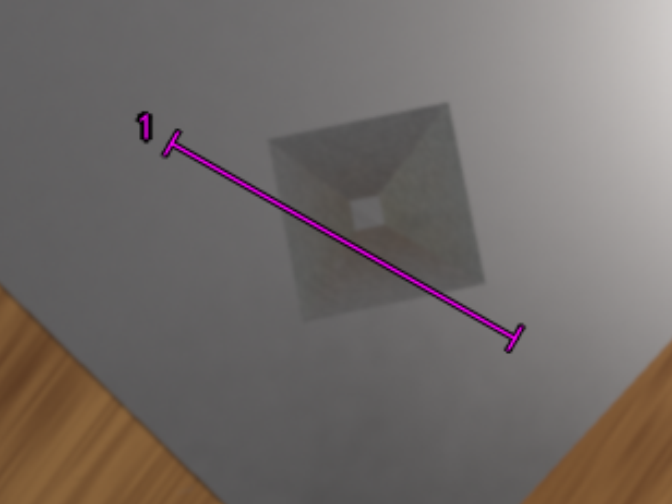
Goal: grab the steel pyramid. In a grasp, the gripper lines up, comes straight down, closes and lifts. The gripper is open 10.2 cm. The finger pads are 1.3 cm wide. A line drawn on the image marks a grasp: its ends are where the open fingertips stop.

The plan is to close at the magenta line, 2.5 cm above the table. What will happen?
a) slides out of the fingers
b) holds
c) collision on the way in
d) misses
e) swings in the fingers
d
